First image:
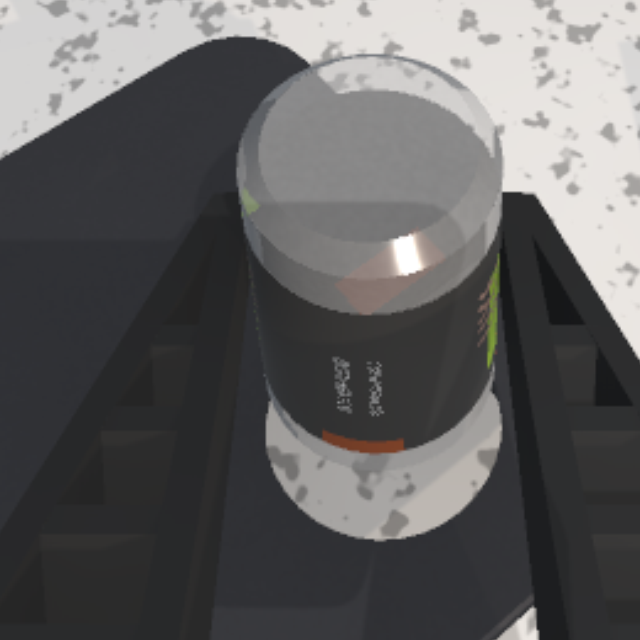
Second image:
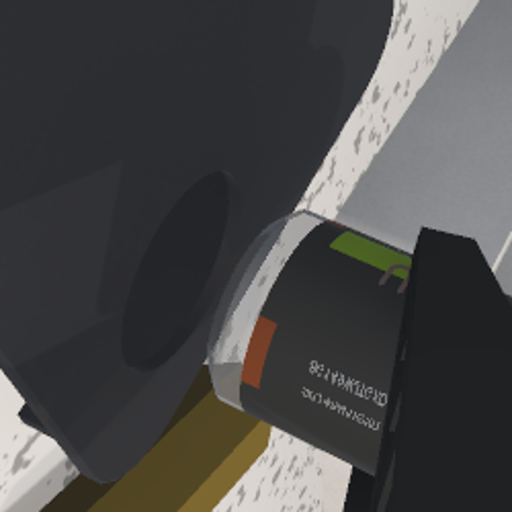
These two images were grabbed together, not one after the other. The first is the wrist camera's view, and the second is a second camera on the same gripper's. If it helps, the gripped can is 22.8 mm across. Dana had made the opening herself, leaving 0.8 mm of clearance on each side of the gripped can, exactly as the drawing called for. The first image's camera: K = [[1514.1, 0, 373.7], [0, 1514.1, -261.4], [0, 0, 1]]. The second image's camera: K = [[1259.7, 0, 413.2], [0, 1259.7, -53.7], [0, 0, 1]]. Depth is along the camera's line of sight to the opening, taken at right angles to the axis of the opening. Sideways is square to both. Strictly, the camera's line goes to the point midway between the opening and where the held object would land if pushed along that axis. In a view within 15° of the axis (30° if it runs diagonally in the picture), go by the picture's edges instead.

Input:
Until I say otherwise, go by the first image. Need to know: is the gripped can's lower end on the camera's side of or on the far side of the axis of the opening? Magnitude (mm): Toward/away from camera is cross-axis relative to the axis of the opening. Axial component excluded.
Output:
Far side, 1 mm
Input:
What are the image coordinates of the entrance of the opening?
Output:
x=382, y=416
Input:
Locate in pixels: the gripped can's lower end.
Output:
x=379, y=365
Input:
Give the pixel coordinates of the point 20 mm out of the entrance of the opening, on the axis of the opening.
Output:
x=376, y=310
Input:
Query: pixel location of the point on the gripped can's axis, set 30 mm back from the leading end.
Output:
x=371, y=186
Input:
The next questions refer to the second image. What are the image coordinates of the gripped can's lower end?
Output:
x=252, y=297
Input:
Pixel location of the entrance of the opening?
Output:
x=185, y=270
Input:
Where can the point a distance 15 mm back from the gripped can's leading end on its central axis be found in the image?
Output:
x=369, y=350
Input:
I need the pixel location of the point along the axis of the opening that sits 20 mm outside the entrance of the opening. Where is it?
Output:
x=336, y=338
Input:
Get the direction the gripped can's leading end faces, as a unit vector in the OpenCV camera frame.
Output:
[-0.90, -0.30, 0.32]
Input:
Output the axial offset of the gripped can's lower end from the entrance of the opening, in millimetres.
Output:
9 mm
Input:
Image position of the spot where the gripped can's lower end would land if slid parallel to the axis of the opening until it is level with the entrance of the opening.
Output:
x=188, y=268
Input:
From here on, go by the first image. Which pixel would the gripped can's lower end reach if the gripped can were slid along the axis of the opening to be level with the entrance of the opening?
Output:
x=382, y=410
